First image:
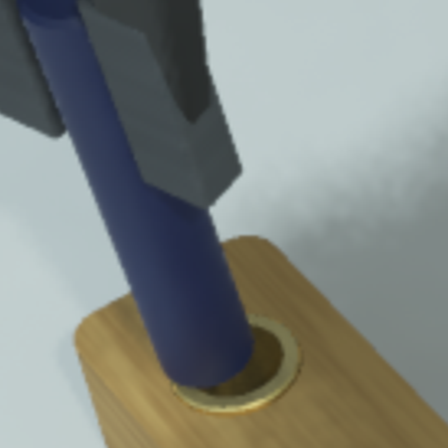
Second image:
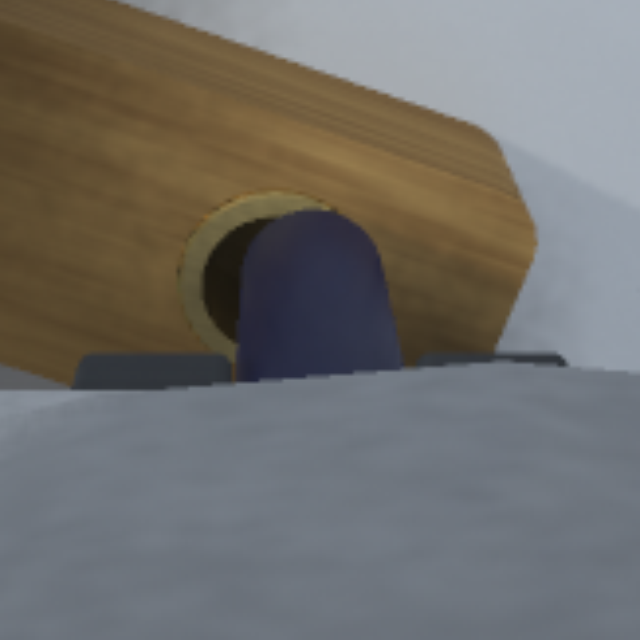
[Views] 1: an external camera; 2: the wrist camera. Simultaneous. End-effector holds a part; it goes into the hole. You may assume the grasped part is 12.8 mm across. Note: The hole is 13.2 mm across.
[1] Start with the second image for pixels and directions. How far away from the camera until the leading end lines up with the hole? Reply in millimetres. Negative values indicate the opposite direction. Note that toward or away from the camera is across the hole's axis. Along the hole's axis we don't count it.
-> 0.9
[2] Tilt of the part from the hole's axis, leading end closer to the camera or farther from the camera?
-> Farther
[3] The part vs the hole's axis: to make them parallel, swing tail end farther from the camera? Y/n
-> Yes
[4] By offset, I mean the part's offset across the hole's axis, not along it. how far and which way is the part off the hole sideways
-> 3.5 mm right
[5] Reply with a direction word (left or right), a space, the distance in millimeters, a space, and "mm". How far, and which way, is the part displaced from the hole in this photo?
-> right 3.5 mm
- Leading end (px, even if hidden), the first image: [208, 353]
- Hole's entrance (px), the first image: [234, 360]
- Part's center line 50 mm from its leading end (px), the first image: [114, 101]
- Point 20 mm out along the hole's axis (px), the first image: [207, 255]
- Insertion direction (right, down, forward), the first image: [0.05, 0.70, 0.71]
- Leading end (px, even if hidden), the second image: [312, 276]
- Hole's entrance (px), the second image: [274, 286]
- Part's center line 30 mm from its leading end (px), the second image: [318, 366]
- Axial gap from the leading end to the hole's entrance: 0.7 mm
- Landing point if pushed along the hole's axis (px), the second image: [312, 273]
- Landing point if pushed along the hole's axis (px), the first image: [208, 356]
